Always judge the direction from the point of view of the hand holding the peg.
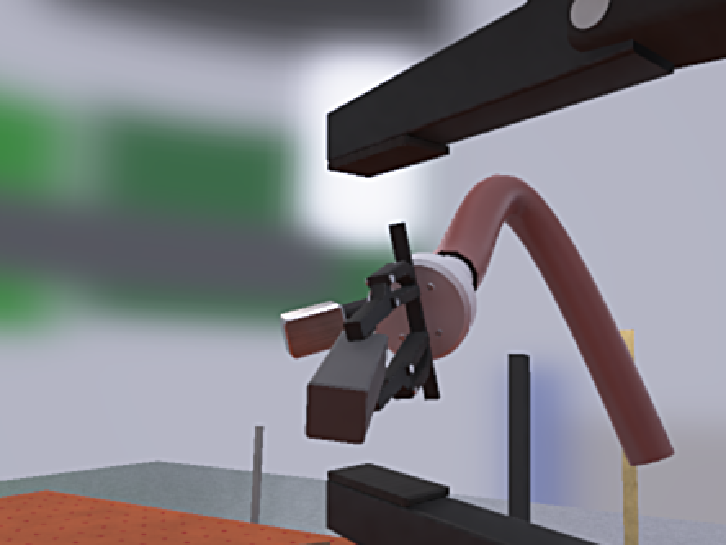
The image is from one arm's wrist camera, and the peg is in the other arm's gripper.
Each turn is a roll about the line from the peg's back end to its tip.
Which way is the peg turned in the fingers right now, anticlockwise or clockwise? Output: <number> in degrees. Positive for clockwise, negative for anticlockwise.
-16
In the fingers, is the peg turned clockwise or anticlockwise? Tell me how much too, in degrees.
16 deg anticlockwise
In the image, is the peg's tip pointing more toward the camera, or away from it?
toward
